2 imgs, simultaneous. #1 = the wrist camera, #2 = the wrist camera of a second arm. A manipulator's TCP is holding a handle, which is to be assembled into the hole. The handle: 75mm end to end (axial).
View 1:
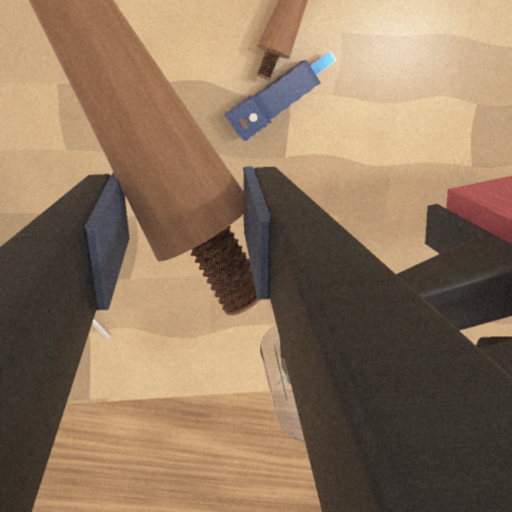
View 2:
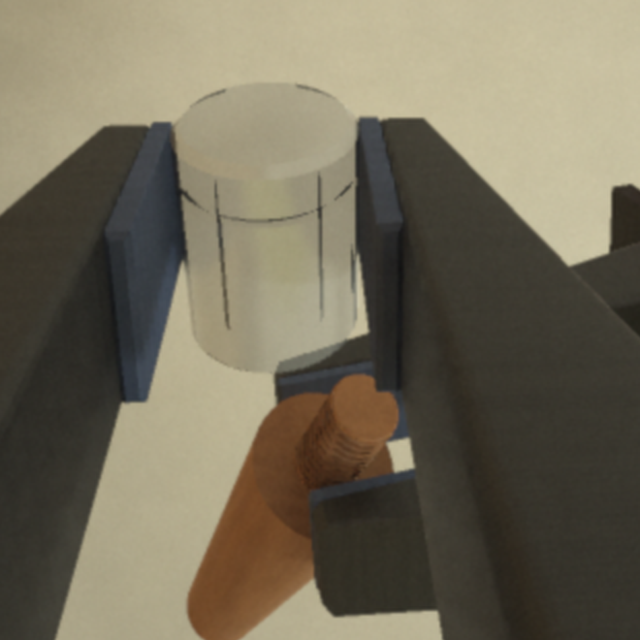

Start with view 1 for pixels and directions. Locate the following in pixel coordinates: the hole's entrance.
(294, 343)
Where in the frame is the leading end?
(246, 301)
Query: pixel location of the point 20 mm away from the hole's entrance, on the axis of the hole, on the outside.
(281, 278)
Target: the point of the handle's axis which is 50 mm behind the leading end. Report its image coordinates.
(121, 87)
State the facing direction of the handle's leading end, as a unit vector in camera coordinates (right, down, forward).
[0.50, 0.87, 0.04]
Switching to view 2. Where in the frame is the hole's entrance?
(274, 313)
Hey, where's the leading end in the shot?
(366, 406)
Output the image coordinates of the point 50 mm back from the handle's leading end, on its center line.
(260, 551)
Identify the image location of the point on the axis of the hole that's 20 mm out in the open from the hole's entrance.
(280, 443)
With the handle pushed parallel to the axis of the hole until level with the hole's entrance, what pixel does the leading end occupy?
(368, 246)
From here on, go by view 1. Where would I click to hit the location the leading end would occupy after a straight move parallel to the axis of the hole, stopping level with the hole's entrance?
(269, 395)
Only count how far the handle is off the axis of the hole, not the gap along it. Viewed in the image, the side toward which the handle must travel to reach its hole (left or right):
Right
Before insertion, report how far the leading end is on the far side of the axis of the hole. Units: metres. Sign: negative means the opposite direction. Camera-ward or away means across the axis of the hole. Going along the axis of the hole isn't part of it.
-0.013
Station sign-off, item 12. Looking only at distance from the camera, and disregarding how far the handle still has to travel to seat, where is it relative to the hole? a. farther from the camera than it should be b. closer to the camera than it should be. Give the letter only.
b
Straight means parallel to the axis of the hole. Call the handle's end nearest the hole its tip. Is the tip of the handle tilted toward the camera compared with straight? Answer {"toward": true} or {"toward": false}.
{"toward": true}
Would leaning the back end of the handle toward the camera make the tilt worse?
No
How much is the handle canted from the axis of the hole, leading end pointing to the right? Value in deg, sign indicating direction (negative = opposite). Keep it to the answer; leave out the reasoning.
+17
